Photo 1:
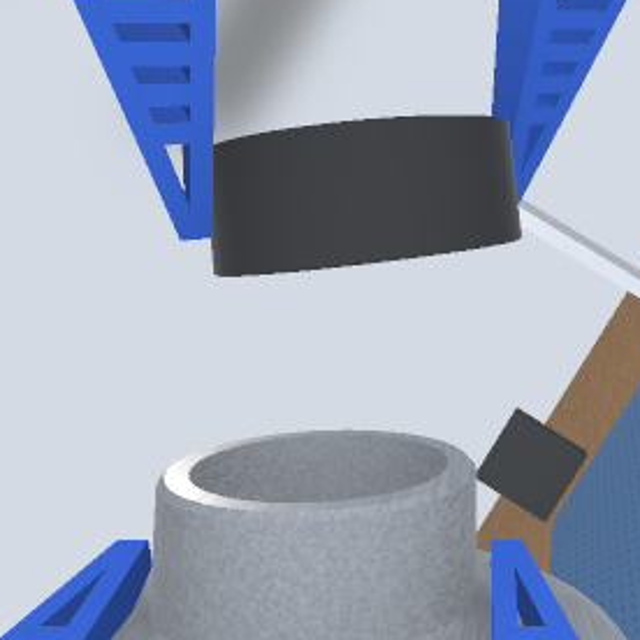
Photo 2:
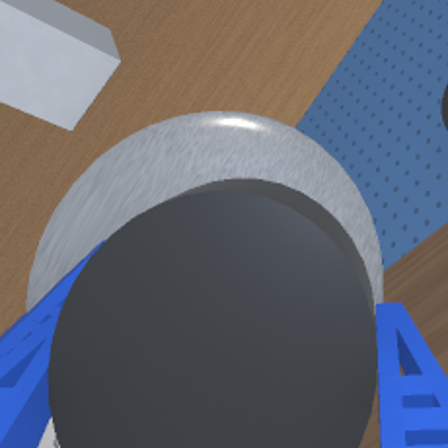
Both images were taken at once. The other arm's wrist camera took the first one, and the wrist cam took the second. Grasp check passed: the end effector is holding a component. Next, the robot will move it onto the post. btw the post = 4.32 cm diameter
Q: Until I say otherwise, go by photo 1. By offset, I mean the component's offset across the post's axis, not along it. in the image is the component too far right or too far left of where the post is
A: too far right
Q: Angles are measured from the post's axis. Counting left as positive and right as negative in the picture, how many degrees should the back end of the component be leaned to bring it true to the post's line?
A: -7°
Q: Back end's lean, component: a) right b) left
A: b
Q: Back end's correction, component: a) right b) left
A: a
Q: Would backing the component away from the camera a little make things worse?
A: Yes
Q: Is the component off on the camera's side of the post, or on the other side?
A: the other side
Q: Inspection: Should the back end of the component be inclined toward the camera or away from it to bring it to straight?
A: The back end should be inclined 2° away from the camera.
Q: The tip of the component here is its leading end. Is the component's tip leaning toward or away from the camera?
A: It's leaning away from the camera.
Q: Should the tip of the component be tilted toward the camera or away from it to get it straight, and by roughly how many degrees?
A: Toward the camera, 2°
